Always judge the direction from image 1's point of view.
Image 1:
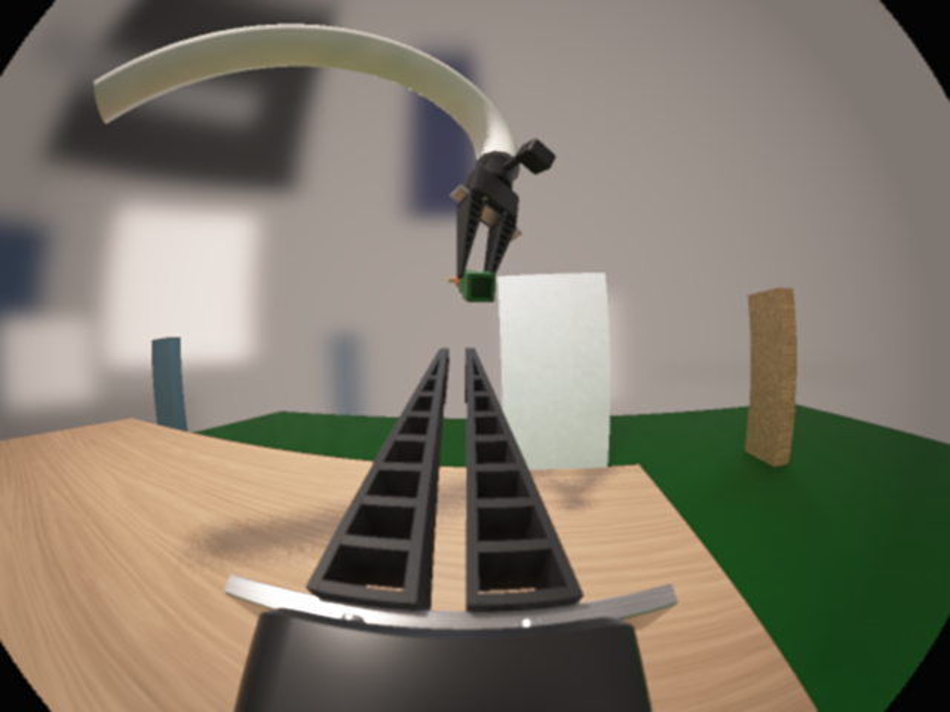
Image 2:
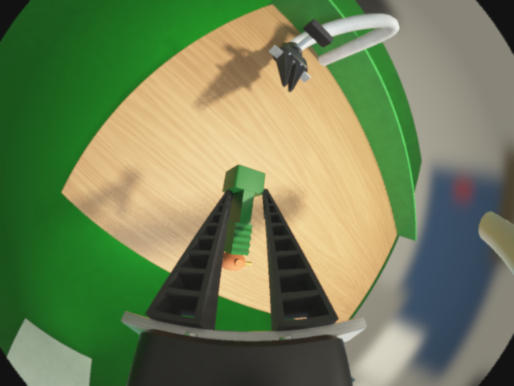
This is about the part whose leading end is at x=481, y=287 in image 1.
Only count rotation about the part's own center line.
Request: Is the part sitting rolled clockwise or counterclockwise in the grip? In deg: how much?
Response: Counterclockwise, 32°

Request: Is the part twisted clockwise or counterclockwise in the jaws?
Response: Counterclockwise
